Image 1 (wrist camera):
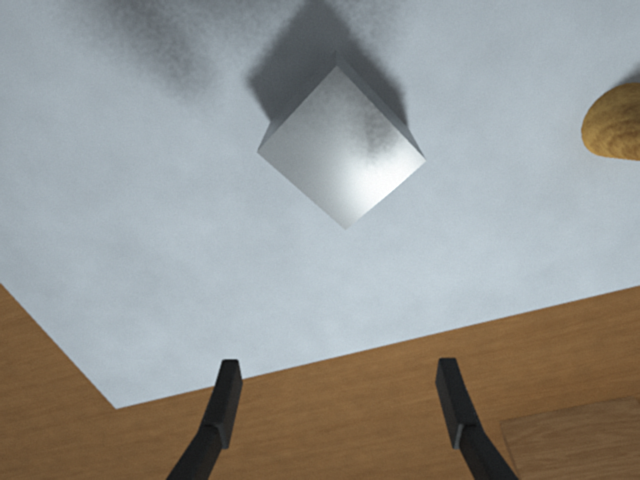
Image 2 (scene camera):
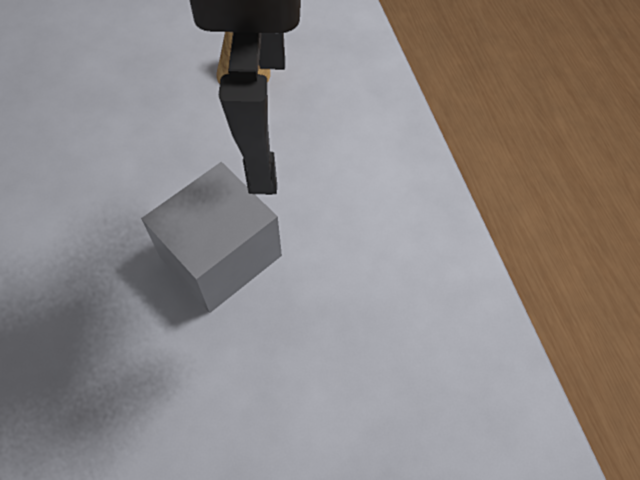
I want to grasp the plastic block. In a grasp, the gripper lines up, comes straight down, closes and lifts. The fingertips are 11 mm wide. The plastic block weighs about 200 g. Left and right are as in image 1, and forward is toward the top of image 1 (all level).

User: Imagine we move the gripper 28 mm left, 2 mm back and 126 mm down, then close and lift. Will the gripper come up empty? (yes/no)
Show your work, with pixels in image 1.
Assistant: Open fingertips: (234, 216) and (348, 214)
Their height above the table: 35 mm
Way in: a finger hits the plastic block at (350, 222).
Answer: yes
